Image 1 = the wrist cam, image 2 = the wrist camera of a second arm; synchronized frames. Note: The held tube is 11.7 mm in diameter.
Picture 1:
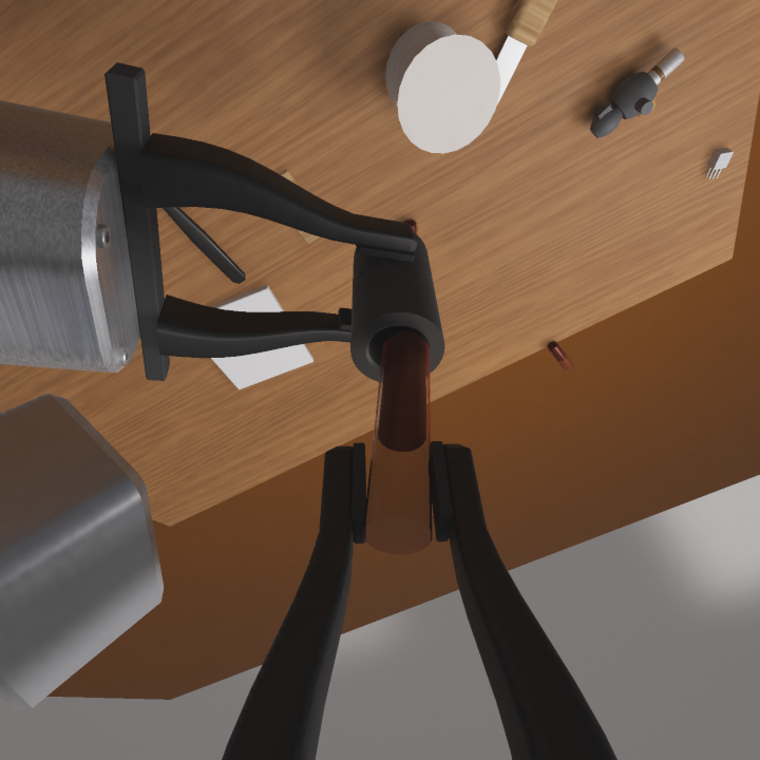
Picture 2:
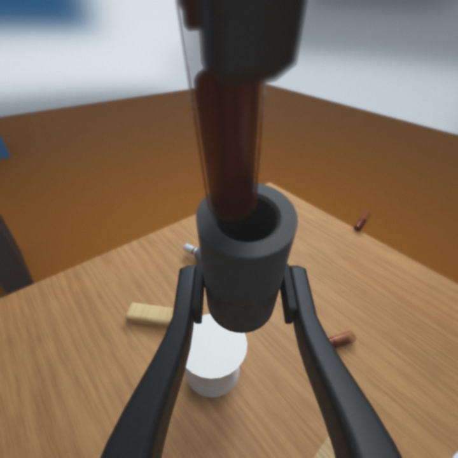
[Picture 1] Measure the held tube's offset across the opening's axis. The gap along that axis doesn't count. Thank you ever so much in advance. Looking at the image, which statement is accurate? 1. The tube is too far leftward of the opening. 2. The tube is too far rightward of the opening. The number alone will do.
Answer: 2
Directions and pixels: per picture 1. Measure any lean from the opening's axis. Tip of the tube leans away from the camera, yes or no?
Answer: Yes
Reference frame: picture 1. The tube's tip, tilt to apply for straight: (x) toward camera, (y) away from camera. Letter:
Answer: x
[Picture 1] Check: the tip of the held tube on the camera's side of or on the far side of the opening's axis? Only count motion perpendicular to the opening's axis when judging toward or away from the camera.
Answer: camera's side
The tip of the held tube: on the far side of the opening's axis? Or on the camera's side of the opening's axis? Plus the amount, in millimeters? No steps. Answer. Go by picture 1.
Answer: camera's side, 3.1 mm
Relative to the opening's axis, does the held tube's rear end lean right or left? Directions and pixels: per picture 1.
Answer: left
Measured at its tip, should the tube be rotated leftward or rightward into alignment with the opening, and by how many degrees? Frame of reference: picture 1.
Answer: Leftward, 5°
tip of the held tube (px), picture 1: (406, 348)
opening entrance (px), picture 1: (397, 350)
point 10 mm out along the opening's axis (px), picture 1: (399, 377)
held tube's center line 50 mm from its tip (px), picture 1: (397, 521)
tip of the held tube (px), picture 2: (231, 203)
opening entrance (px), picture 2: (246, 215)
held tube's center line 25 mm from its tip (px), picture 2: (227, 108)
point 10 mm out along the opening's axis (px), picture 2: (248, 184)
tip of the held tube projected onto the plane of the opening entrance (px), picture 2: (231, 212)
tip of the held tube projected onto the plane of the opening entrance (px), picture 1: (405, 341)
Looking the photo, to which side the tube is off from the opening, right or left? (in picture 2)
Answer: Left
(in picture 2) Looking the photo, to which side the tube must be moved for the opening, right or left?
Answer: Right
